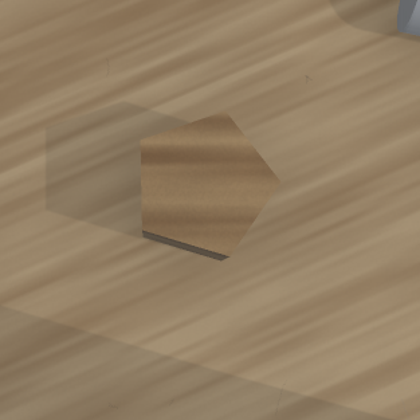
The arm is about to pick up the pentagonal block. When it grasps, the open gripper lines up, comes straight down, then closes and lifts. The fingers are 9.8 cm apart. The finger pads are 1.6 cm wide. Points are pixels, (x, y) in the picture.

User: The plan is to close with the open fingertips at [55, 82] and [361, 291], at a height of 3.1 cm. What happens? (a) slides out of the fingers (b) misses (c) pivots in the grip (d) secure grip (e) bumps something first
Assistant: b
